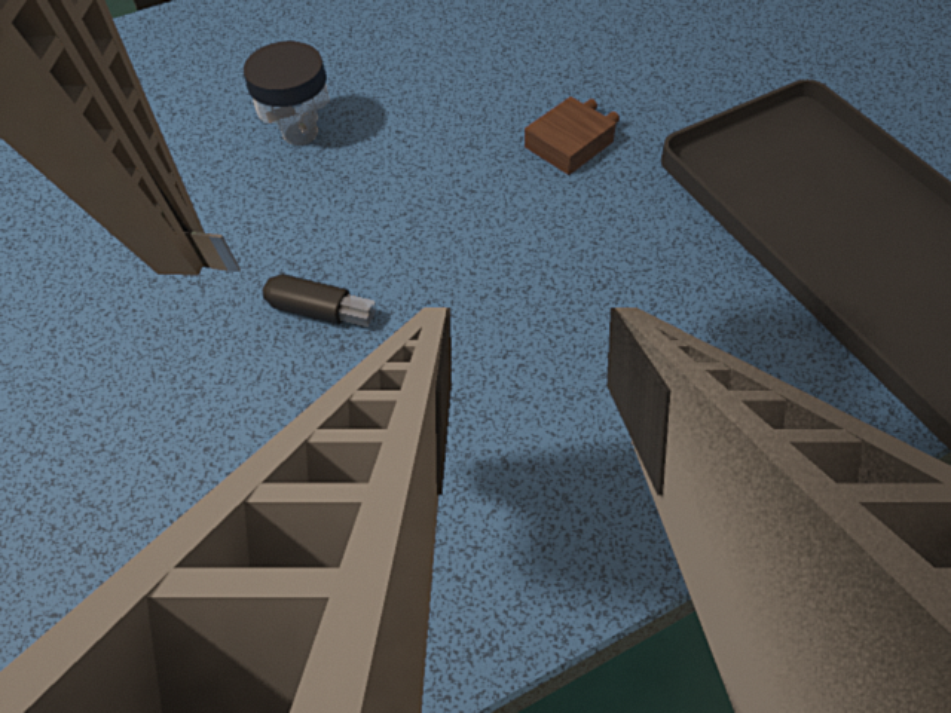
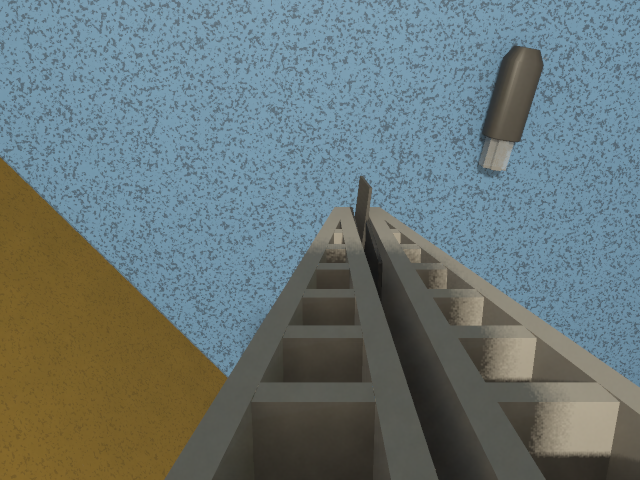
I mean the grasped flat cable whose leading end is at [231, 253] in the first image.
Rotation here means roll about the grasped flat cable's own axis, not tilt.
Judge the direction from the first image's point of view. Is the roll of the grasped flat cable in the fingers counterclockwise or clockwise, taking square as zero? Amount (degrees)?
Clockwise, 4°
